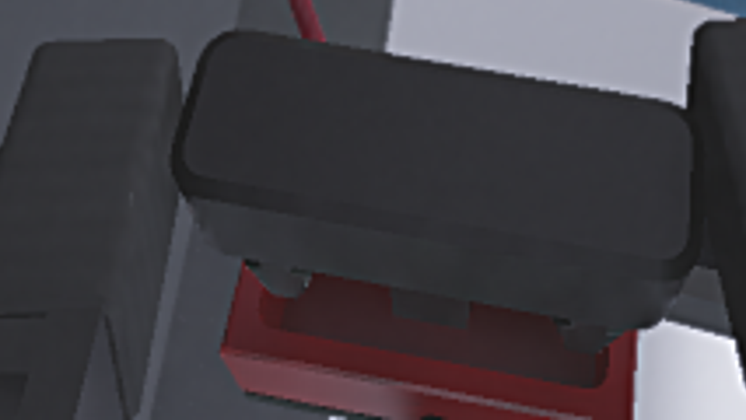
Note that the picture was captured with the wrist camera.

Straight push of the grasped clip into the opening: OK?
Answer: Yes. It's lined up and straight, so push it straight in.
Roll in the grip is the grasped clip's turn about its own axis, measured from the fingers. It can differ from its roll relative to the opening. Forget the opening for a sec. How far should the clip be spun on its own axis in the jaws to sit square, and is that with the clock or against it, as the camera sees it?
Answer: 11 degrees against the clock
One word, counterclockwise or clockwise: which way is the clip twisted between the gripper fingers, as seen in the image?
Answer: clockwise
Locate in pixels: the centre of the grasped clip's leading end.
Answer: x=438, y=269
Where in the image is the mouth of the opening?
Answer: x=436, y=300
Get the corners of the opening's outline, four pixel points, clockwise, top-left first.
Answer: x=279, y=216, x=614, y=277, x=606, y=392, x=253, y=325
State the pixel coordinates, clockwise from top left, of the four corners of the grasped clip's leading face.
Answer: x=290, y=189, x=606, y=247, x=598, y=356, x=266, y=293
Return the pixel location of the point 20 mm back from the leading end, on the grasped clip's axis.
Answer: x=438, y=196
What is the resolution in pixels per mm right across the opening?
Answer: 11.2
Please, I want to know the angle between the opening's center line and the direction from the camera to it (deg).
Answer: 12
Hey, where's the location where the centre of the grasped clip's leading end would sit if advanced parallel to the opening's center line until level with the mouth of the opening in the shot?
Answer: x=439, y=303
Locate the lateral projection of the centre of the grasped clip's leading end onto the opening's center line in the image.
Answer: x=435, y=267
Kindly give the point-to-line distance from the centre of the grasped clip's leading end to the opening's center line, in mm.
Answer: 0
